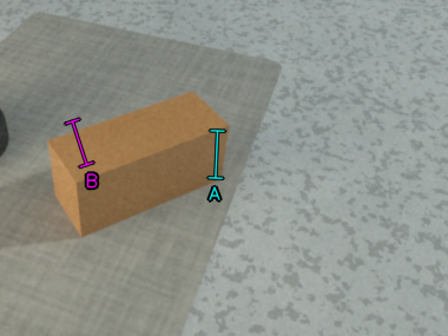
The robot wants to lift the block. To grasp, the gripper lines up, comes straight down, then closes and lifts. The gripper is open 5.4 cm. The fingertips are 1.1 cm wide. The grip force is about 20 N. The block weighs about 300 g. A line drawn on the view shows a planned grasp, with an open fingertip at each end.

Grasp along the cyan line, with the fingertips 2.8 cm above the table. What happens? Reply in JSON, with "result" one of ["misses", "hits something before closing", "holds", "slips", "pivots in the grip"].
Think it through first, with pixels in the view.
Open fingertips: (215, 178) and (217, 130)
Way in: clear.
The fingers overlap it by 2.8 cm from their tips.
They meet a corner or a slope.
That's too steep for friction to hold.
Answer: {"result": "slips"}
